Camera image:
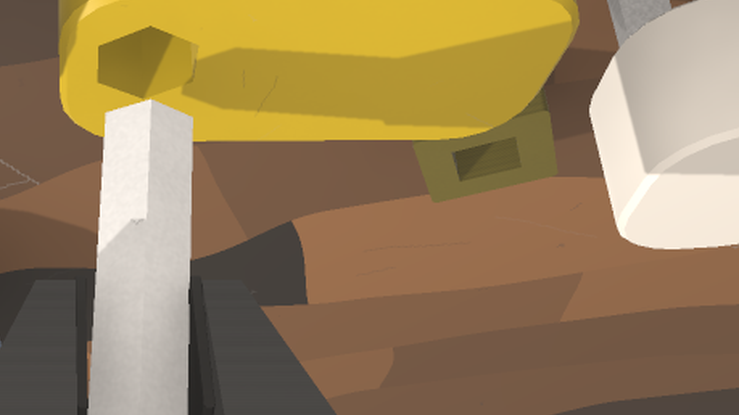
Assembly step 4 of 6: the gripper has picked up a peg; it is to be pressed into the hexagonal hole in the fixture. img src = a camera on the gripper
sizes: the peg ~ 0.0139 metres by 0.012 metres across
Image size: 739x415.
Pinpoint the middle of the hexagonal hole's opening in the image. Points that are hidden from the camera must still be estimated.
(146,64)
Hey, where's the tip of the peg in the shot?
(147,129)
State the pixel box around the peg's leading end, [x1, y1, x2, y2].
[104, 100, 192, 156]
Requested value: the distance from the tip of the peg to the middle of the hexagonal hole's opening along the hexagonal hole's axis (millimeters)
10 mm
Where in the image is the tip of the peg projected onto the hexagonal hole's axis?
(149,121)
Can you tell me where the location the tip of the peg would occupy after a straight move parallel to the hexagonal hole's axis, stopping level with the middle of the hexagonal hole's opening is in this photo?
(145,73)
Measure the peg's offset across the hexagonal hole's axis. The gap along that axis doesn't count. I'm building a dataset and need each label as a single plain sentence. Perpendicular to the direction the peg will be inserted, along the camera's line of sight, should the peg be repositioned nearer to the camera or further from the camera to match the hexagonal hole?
It should be repositioned nearer to the camera.
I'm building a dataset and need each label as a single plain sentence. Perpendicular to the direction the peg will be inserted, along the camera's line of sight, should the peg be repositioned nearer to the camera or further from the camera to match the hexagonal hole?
It should be repositioned nearer to the camera.
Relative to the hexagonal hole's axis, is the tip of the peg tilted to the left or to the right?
Right
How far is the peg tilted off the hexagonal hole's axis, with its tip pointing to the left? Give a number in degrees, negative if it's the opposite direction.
-4
